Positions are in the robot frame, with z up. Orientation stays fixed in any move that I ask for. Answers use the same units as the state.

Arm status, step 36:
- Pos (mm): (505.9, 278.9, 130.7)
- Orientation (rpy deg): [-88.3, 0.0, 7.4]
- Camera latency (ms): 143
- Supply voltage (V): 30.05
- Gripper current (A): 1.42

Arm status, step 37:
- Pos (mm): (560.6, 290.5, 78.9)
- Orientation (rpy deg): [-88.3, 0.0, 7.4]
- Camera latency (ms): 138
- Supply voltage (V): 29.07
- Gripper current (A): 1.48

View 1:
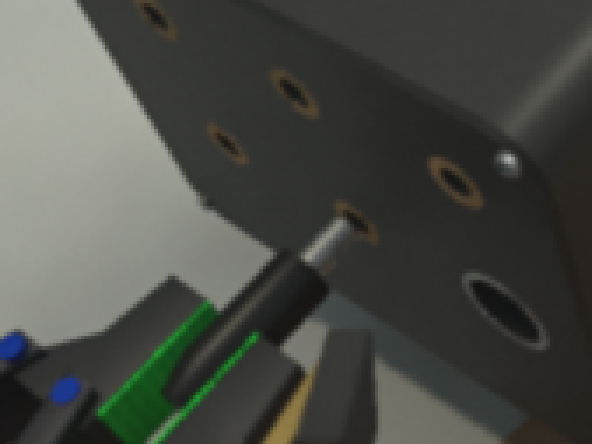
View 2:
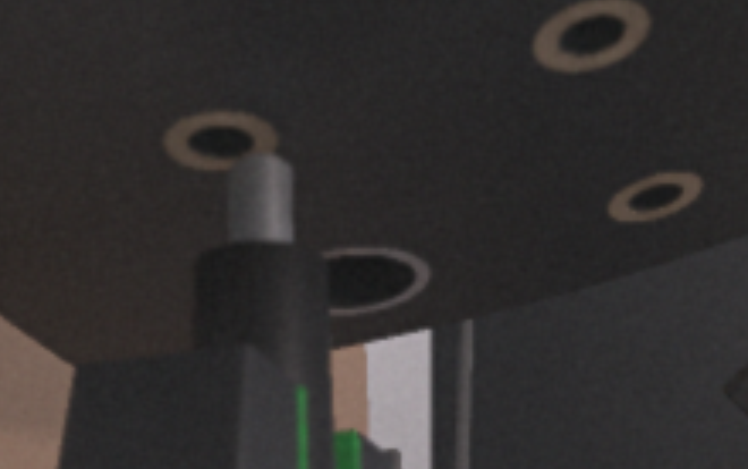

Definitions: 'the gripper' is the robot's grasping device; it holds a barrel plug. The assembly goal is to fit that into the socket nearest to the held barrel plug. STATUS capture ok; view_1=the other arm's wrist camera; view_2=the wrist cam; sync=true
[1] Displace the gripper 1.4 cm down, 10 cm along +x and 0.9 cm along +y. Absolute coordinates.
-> (660.6, 299.5, 64.9)
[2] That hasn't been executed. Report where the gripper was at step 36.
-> (505.9, 278.9, 130.7)
